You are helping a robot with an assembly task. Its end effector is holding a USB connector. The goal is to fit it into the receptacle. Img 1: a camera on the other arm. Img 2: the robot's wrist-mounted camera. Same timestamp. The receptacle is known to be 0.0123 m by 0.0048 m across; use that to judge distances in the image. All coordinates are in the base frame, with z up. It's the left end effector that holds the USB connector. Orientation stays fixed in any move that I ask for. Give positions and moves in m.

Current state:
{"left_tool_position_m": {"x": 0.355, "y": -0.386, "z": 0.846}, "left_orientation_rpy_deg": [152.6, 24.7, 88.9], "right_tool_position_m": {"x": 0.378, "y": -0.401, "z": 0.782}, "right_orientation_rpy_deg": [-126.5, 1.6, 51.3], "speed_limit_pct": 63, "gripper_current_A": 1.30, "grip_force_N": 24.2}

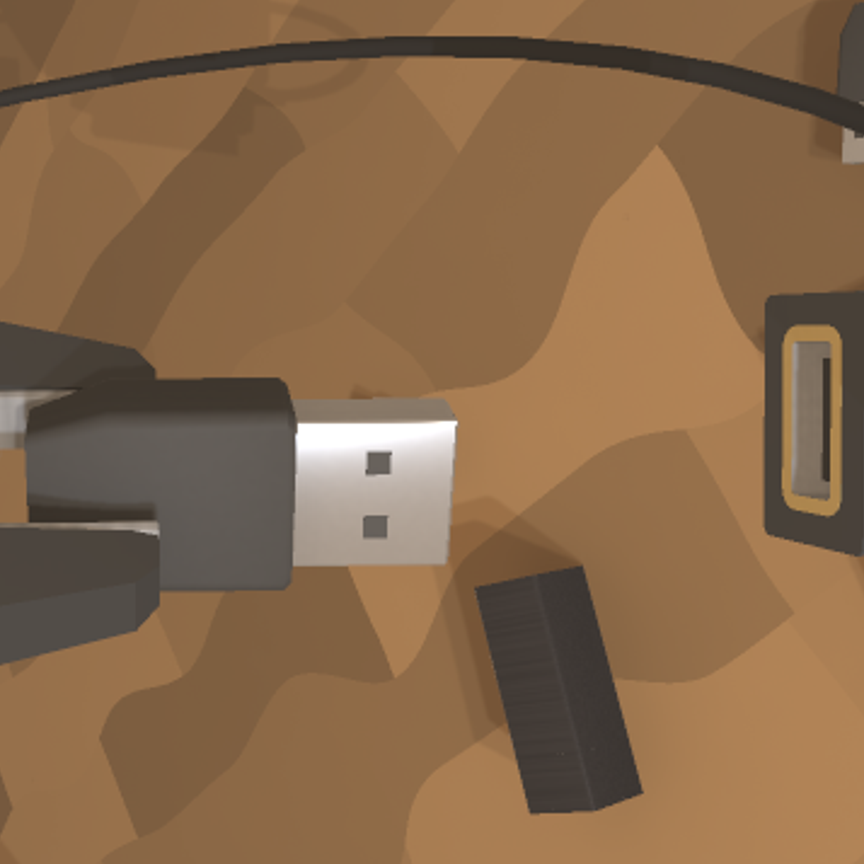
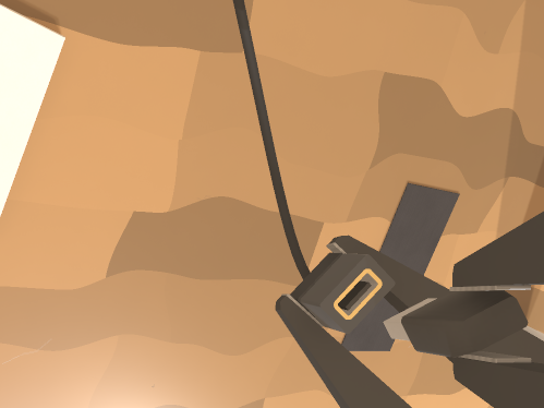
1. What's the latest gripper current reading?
1.30 A
